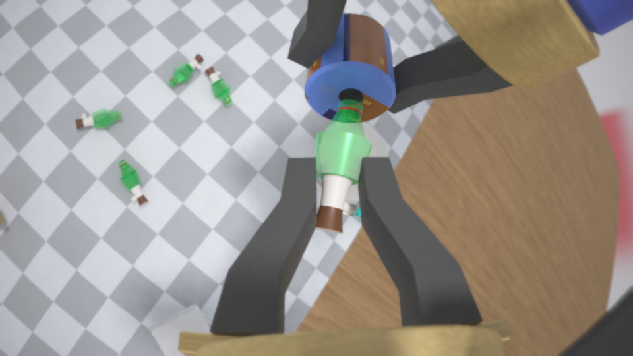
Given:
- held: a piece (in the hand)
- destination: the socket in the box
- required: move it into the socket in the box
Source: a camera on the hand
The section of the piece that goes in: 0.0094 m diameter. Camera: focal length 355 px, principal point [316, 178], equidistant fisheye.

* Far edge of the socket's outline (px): [350, 104]
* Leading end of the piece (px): [350, 104]
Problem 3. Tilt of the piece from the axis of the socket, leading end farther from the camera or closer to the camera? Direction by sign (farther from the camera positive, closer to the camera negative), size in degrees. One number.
-15
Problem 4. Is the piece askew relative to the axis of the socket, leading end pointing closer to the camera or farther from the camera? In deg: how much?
Closer, 15°
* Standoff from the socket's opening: 4.0 mm
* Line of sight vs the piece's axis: 65°
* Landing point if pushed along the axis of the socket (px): [351, 96]
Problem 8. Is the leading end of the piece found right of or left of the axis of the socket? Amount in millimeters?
0.0 mm
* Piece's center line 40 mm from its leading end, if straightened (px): [349, 196]
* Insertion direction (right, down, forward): [0.07, -0.87, 0.48]
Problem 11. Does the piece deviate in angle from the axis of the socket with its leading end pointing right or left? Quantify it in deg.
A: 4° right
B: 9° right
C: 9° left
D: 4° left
B
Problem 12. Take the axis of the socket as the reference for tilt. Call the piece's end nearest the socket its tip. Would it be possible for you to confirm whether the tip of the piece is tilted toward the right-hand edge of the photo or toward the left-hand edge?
It is tilted toward the right-hand edge.
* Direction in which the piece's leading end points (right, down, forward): [0.20, -0.96, 0.22]
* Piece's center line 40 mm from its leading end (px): [332, 204]
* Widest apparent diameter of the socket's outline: 24 px
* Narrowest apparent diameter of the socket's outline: 16 px
